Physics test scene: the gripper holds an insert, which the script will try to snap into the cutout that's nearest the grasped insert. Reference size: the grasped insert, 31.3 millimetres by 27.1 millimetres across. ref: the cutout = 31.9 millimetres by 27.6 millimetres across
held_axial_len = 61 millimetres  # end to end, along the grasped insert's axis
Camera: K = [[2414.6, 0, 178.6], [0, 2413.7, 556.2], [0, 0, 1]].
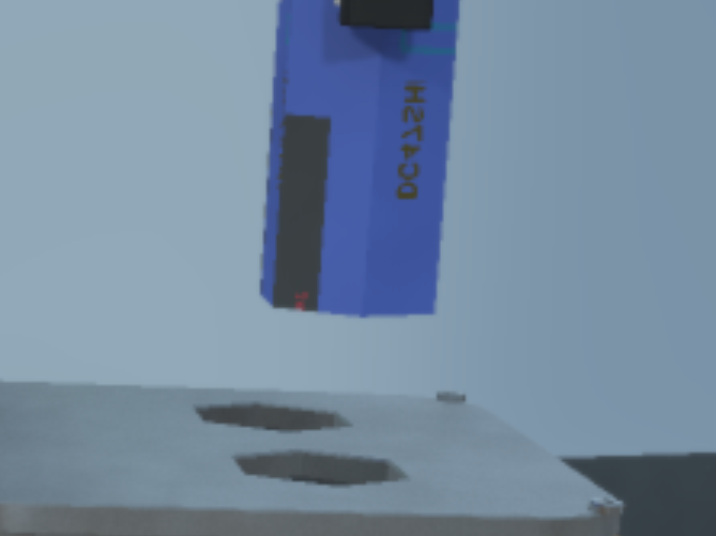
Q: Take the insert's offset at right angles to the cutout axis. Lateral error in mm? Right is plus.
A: 2.5 mm

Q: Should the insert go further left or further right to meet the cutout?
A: left

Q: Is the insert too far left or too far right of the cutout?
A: right
